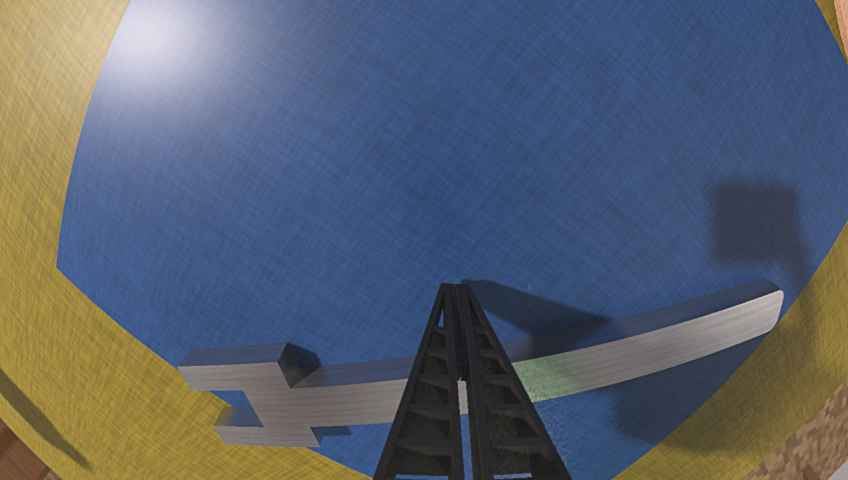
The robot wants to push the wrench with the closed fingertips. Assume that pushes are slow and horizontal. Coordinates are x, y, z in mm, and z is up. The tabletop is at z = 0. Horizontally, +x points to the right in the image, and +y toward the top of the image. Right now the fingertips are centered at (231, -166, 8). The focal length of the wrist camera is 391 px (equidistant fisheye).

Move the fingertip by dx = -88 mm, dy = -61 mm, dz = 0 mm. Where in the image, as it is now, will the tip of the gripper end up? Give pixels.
(245, 406)

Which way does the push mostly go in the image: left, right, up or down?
left

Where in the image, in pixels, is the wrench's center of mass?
(474, 380)

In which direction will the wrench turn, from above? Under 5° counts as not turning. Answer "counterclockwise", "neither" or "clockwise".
counterclockwise
